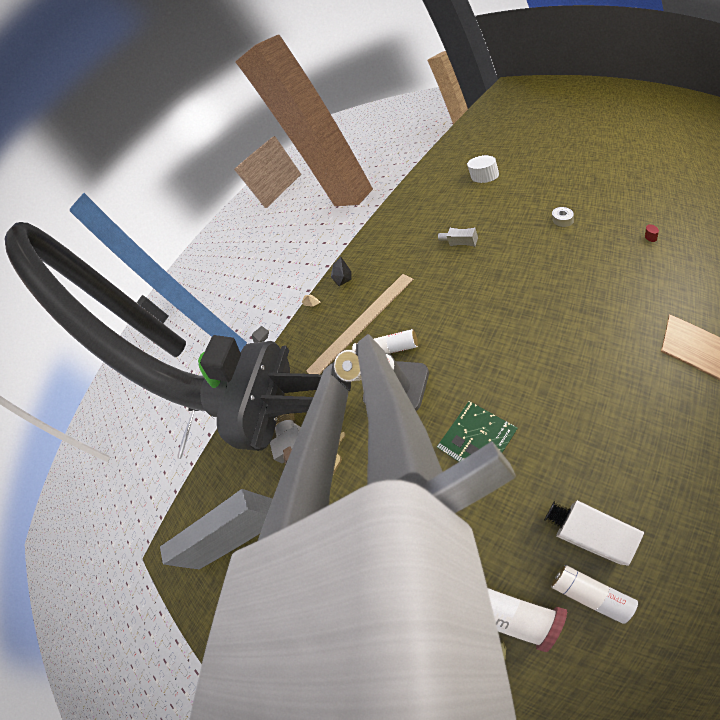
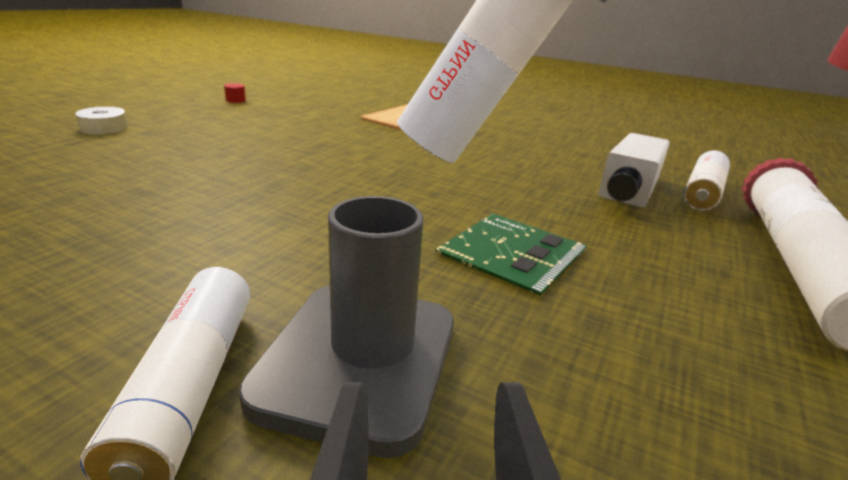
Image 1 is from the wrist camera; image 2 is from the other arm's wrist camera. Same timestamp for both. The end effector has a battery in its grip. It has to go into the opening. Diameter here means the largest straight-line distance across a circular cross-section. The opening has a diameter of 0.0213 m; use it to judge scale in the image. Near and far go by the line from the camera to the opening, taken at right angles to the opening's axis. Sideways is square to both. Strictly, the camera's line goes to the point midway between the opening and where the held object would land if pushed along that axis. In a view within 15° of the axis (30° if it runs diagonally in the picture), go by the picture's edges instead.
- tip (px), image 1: (382, 365)
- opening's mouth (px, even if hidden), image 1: (380, 365)
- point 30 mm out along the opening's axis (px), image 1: (364, 345)
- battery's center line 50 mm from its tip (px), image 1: (357, 365)
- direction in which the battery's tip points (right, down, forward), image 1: [0.36, 0.01, 0.93]
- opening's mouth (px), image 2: (376, 214)
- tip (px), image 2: (425, 142)
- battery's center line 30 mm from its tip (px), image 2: (496, 40)
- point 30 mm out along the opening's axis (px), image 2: (379, 95)
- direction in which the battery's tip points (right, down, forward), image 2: [-0.57, 0.76, 0.33]
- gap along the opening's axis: 16.6 mm
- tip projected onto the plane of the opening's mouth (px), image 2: (421, 200)
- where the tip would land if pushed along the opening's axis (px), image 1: (390, 375)
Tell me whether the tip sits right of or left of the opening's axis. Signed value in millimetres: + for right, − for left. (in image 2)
11.8
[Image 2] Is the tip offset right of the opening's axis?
yes
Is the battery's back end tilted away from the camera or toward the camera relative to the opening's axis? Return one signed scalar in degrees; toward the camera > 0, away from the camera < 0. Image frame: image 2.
-4
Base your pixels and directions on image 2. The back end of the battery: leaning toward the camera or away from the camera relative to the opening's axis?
away
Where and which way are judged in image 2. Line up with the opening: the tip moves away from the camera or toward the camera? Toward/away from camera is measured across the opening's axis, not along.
toward
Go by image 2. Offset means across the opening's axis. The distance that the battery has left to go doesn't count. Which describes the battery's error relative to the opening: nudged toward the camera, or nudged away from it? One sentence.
It's nudged away from the camera.
